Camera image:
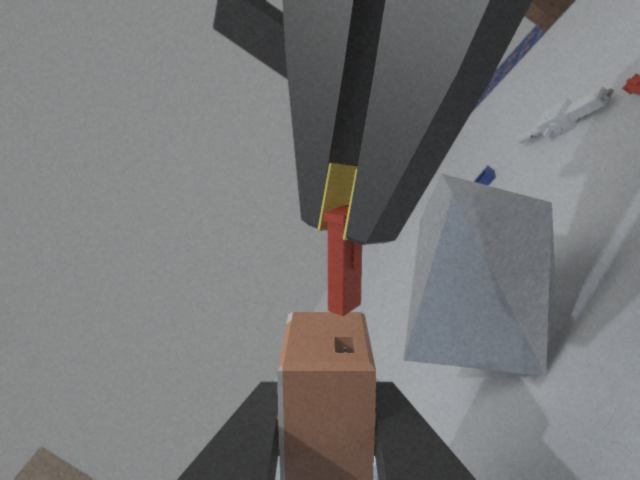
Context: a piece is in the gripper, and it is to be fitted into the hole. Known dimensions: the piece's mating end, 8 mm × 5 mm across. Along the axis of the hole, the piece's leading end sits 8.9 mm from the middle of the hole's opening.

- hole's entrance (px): (345, 344)
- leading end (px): (344, 308)
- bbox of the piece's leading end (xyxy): [326, 299, 361, 317]
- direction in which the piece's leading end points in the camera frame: [0.00, 0.96, 0.29]
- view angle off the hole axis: 63 degrees
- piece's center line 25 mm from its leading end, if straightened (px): (345, 208)
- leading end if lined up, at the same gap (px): (345, 311)
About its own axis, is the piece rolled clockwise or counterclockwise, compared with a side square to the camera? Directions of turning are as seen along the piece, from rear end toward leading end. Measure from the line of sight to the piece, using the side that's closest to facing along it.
clockwise
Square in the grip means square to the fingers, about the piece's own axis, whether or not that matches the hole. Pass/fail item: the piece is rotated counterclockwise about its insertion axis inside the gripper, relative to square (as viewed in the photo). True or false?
True
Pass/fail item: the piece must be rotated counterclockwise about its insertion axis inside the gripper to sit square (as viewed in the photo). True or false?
False
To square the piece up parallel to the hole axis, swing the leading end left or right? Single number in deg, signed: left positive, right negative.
0
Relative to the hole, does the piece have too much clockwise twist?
Yes.
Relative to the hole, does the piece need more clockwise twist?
No.
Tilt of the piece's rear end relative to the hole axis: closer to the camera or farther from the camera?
closer
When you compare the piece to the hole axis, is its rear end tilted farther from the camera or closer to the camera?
closer
